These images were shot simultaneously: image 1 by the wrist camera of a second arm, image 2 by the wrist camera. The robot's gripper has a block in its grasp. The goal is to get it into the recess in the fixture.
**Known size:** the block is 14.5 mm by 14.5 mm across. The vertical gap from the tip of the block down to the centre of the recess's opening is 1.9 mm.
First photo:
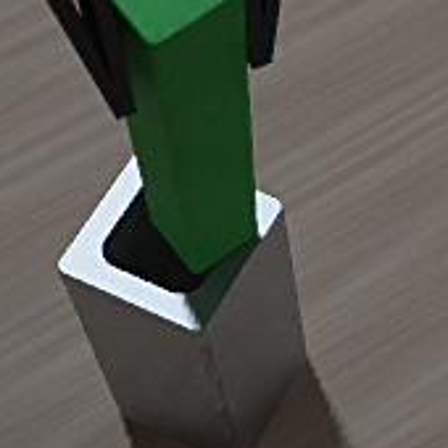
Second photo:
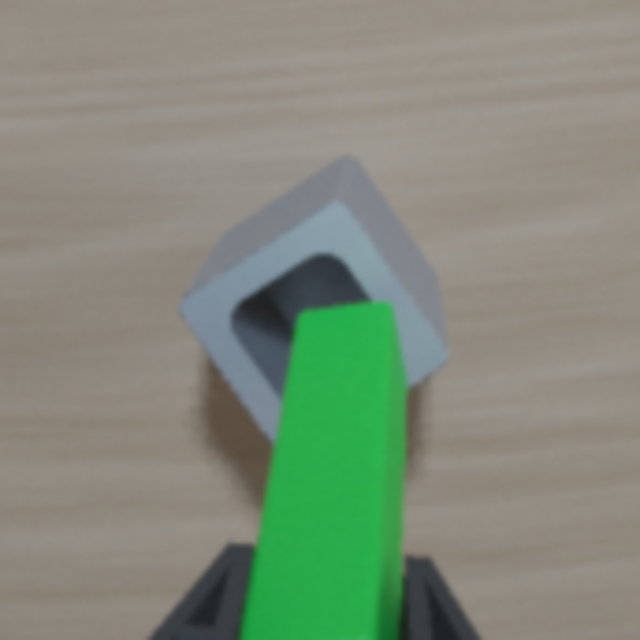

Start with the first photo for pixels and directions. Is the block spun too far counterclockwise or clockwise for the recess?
Clockwise
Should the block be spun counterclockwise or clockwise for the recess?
Counterclockwise
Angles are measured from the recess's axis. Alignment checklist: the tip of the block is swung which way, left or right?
left
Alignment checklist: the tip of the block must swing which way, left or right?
right
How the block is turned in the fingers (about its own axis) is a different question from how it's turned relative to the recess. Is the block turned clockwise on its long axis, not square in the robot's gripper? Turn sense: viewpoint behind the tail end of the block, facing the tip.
No
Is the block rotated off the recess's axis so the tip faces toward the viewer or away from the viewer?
Away
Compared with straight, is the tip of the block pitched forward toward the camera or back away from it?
The tip is pitched back away from the camera.
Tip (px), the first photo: (204, 223)
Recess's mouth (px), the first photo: (171, 234)
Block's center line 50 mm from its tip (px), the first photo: (185, 102)
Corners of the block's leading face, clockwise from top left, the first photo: (147, 216), (212, 170), (261, 230), (195, 277)
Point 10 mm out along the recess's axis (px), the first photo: (162, 204)
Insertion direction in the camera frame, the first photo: [0.00, 0.48, 0.88]
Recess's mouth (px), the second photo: (313, 333)
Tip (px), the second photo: (352, 348)
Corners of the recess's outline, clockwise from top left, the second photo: (218, 313), (331, 241), (408, 351), (295, 422)
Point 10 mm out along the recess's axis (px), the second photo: (309, 348)
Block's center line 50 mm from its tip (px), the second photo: (335, 521)
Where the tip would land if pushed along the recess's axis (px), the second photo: (352, 345)
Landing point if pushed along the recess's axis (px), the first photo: (205, 228)
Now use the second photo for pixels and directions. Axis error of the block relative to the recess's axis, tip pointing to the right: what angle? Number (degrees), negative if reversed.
1
